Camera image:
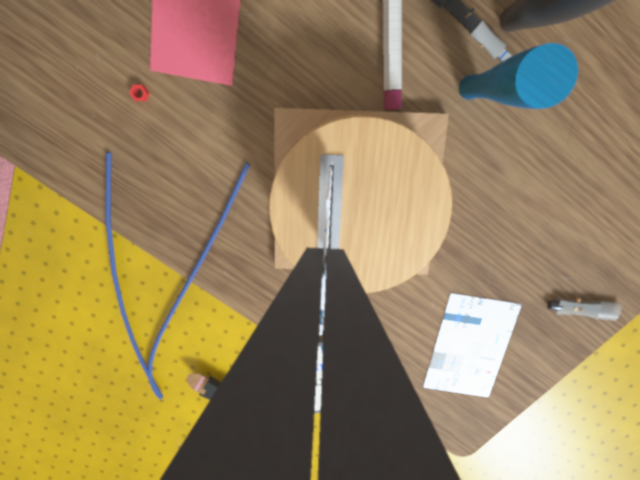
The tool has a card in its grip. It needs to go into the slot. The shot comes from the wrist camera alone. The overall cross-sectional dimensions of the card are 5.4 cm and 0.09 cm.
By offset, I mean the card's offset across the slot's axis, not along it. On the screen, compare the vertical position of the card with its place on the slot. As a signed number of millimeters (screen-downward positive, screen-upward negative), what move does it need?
+4.0 mm

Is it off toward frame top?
Yes

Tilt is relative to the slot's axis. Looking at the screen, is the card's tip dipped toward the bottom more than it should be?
No

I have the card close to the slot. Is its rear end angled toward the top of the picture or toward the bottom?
Bottom

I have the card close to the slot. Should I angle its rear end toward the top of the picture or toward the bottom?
Top
